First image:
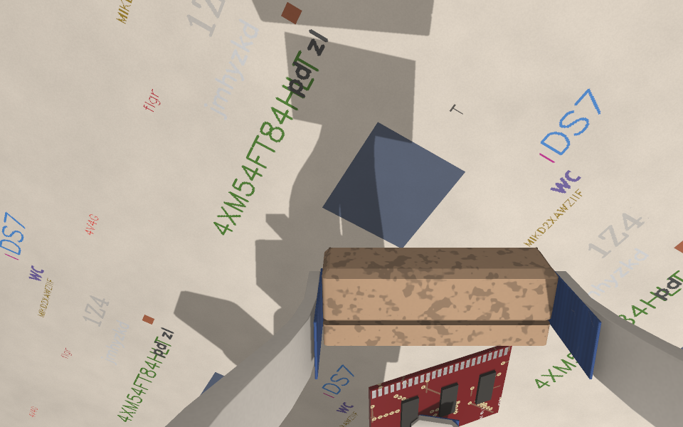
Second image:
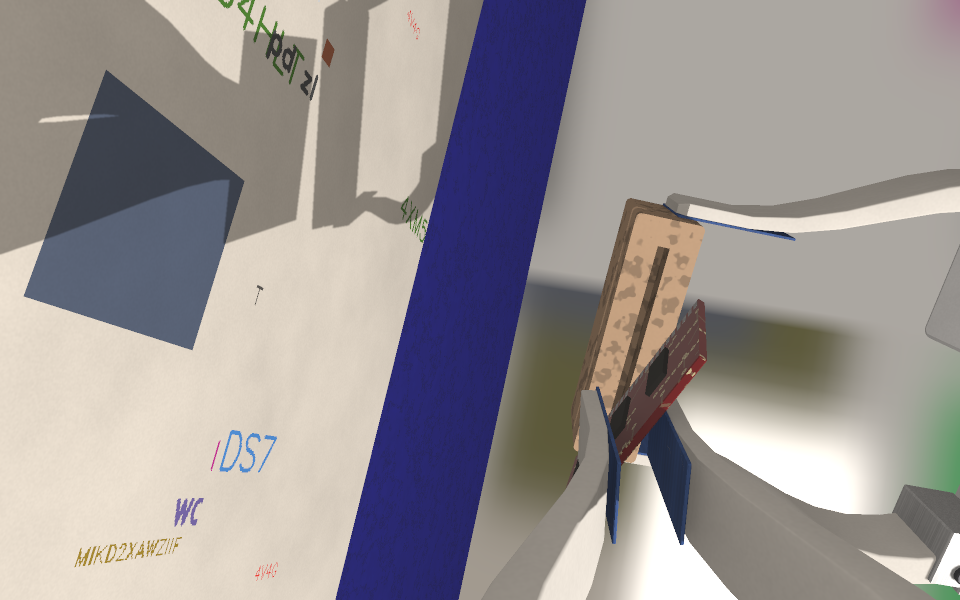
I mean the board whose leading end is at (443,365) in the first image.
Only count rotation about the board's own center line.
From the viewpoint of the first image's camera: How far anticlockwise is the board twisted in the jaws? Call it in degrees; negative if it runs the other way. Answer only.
30.8

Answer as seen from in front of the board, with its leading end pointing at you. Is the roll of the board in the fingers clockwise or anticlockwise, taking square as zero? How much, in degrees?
anticlockwise, 30.8°
